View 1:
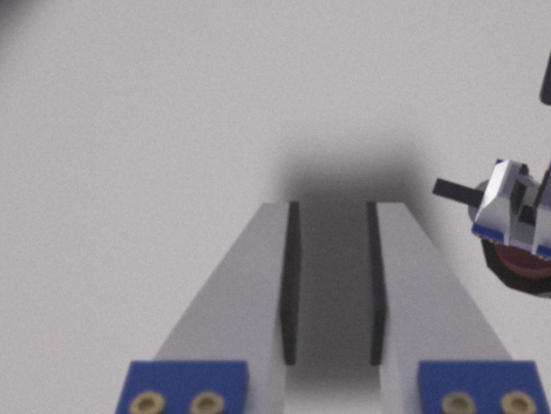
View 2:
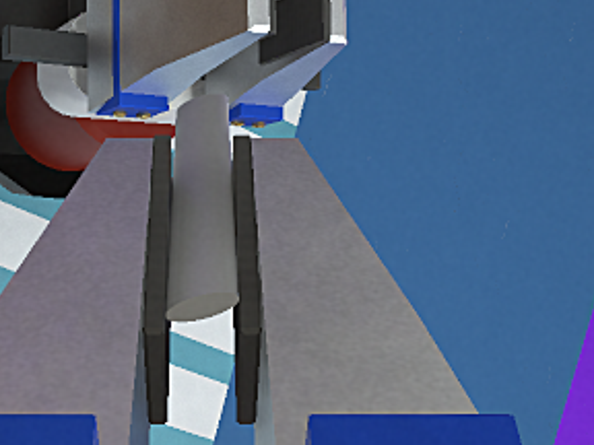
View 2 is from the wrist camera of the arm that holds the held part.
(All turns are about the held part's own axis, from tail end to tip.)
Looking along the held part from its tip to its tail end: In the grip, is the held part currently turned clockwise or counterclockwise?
clockwise

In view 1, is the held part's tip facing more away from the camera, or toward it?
toward

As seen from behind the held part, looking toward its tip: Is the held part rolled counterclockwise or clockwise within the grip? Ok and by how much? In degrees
counterclockwise, 19°

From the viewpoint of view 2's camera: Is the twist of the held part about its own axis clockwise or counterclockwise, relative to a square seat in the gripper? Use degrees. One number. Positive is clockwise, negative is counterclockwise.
-19
